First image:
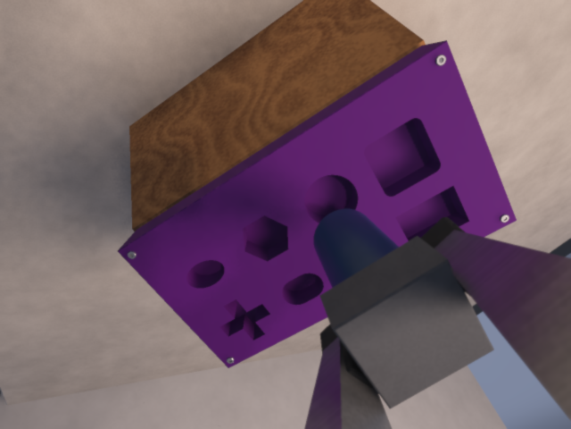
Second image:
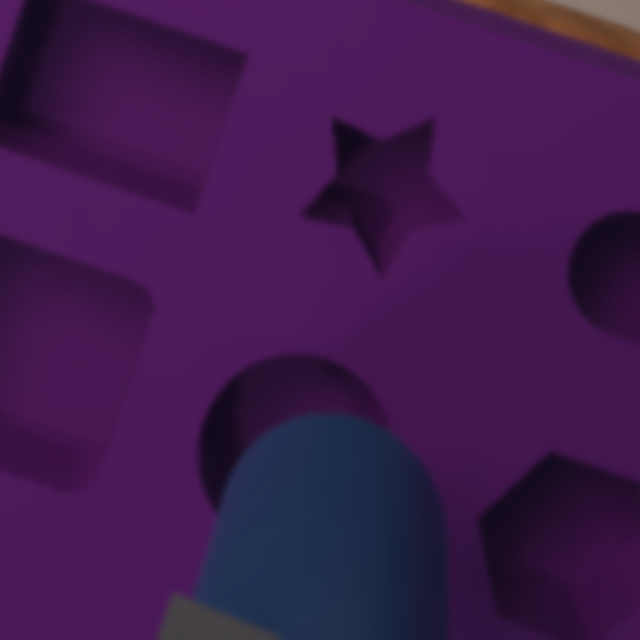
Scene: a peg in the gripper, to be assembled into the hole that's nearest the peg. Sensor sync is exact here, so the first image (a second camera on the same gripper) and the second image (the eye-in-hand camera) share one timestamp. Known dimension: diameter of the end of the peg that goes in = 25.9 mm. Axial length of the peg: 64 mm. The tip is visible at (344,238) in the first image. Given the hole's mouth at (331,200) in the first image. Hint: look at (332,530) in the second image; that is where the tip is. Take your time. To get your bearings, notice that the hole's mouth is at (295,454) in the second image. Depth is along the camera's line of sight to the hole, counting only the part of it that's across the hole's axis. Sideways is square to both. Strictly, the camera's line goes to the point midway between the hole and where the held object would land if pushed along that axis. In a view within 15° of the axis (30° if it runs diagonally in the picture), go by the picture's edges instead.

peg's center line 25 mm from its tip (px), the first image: (363,265)
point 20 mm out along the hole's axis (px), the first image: (338,216)
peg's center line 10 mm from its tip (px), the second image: (325,577)
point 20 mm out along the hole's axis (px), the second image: (297,531)
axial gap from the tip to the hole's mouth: 29.2 mm
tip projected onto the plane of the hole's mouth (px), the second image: (325,418)
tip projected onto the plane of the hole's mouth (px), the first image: (333,212)

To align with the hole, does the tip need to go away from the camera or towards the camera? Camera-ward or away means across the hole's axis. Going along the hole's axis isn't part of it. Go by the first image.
towards

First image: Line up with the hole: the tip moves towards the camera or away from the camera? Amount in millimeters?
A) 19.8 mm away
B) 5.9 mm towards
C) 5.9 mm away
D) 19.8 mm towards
B

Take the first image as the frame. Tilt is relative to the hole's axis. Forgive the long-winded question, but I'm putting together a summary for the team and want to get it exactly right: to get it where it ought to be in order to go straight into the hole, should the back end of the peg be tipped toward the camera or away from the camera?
Away

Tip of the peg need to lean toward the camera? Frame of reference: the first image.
Yes

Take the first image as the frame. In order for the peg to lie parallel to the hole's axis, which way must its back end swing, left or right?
left

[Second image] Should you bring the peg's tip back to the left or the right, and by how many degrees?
The left, 6°

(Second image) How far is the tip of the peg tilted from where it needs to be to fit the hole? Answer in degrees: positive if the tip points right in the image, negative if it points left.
+6°
